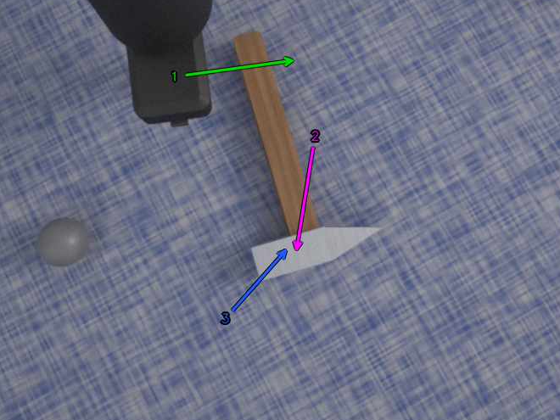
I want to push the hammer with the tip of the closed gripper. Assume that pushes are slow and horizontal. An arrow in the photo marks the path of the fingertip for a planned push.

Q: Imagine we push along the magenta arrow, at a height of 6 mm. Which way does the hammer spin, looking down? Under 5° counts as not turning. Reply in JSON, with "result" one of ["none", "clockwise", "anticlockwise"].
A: {"result": "anticlockwise"}
